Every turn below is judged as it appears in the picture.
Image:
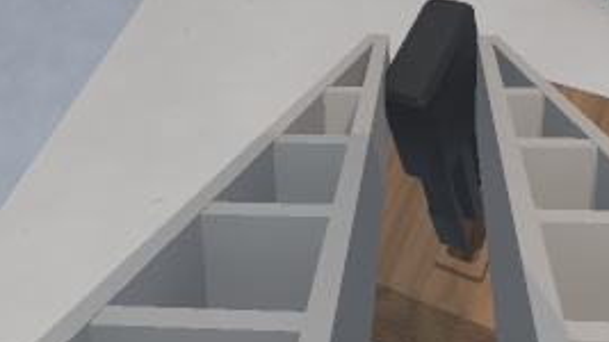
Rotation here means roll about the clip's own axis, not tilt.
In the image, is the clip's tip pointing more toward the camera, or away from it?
away

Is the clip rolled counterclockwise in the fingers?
no
